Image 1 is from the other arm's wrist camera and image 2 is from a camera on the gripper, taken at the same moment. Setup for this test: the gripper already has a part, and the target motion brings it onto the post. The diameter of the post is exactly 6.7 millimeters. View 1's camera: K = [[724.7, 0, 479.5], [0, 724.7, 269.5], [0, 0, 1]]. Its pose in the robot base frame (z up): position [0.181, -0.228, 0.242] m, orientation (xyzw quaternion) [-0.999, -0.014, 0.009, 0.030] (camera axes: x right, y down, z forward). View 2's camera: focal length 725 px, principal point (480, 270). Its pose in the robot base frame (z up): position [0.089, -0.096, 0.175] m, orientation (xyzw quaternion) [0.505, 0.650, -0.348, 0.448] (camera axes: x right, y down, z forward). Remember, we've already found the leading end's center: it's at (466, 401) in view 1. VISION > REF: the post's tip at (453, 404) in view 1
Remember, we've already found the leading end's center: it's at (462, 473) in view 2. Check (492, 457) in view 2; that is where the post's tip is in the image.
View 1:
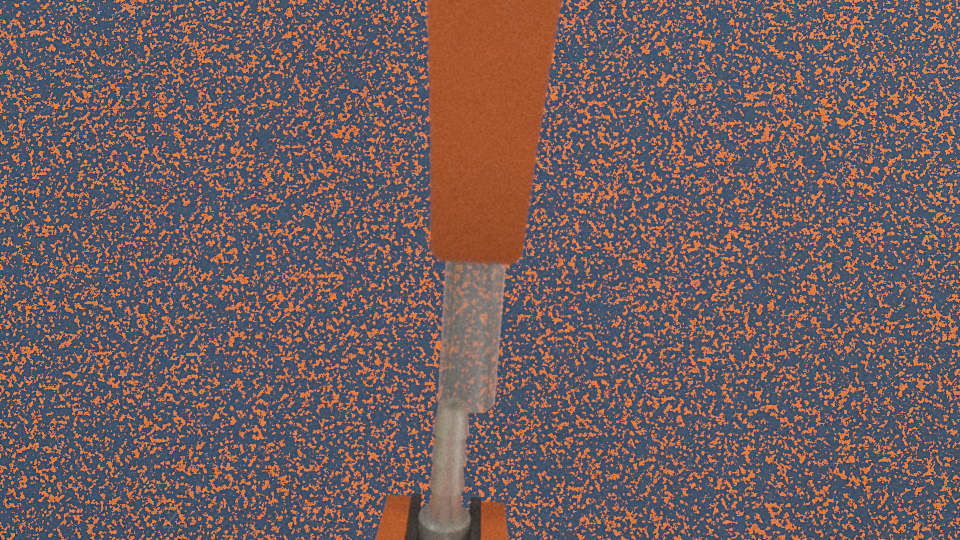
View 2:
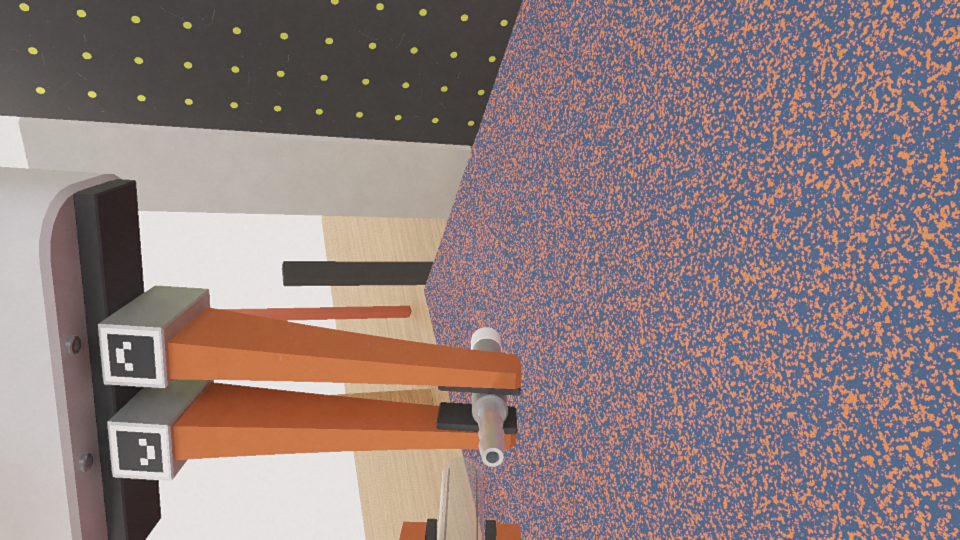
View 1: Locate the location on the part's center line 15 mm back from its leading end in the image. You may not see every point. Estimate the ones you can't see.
(471, 319)

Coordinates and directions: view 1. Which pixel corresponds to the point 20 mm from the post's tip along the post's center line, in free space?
(460, 300)

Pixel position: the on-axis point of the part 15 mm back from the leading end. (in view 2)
(461, 511)

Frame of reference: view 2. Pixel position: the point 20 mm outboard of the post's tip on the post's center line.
(495, 506)

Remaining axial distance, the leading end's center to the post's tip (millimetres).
4.3 mm

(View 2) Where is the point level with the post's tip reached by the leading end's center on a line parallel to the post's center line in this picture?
(462, 463)

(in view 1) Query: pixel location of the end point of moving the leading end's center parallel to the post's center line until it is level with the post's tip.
(464, 424)

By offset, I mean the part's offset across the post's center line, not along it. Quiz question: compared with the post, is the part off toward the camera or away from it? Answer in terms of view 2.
Away from it

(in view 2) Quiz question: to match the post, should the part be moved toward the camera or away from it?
Toward it

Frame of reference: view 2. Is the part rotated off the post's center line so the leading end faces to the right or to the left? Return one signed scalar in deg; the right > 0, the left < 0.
0
